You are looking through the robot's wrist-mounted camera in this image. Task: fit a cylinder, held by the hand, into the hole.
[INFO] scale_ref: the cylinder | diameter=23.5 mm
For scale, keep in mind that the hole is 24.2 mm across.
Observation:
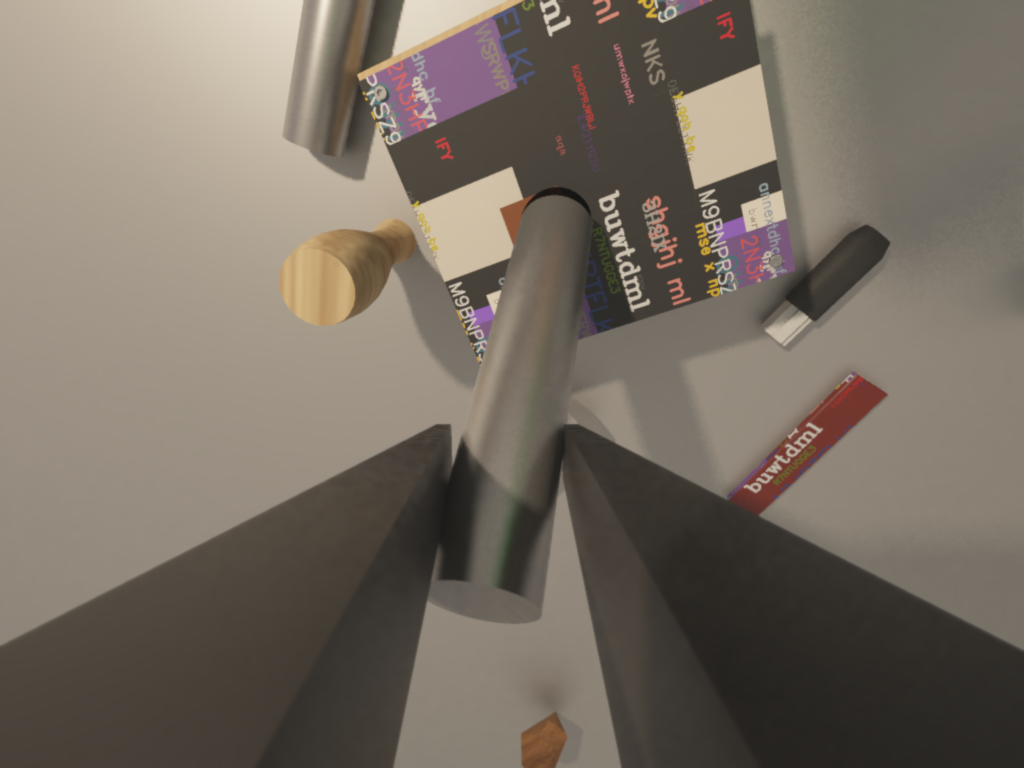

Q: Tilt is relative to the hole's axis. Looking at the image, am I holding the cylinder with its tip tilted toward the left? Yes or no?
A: No
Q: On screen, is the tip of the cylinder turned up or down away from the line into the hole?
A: up
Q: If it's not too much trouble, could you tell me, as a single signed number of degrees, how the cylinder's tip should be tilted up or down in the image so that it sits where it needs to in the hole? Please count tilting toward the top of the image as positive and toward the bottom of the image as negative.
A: -26°
